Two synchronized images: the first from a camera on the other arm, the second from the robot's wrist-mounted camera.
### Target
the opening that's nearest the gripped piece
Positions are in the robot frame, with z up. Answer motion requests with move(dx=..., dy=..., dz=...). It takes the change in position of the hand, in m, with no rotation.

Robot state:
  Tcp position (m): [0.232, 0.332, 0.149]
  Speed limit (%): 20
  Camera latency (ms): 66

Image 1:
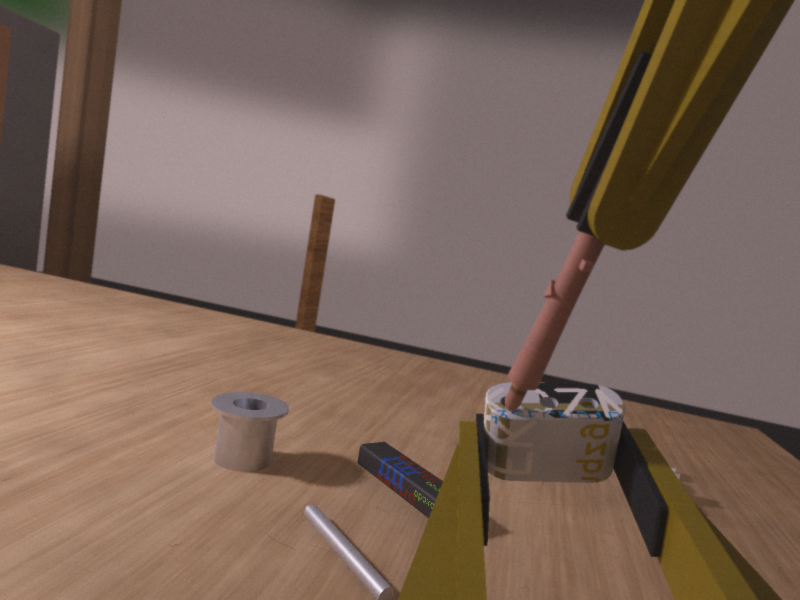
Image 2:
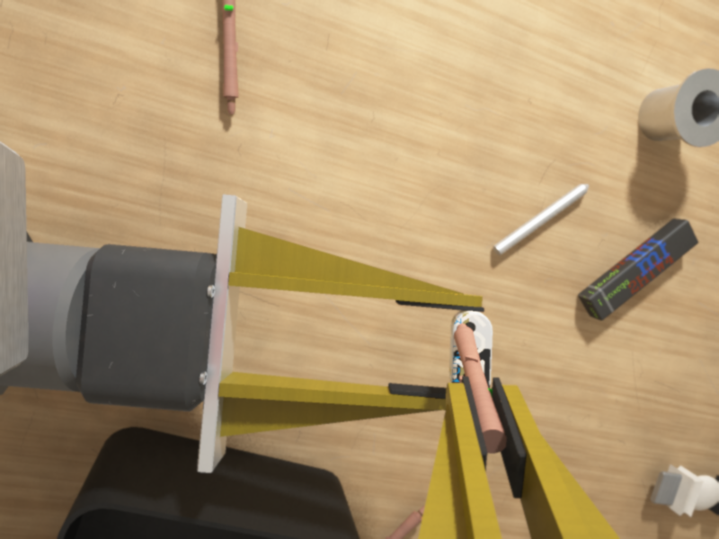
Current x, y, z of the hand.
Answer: [0.232, 0.332, 0.149]
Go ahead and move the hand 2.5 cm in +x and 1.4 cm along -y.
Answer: move(dx=0.025, dy=-0.014, dz=0.000)
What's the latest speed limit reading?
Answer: 20%
